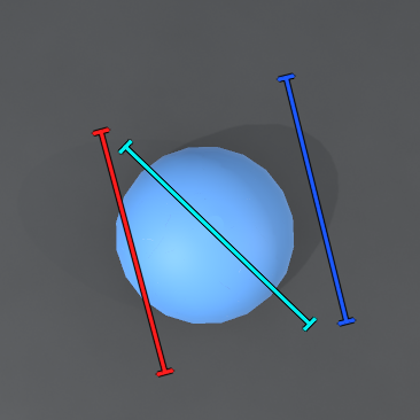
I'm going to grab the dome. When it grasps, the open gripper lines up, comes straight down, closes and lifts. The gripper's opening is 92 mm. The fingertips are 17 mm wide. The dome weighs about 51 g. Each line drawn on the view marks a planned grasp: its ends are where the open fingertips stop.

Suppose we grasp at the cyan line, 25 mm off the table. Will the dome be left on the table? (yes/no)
yes
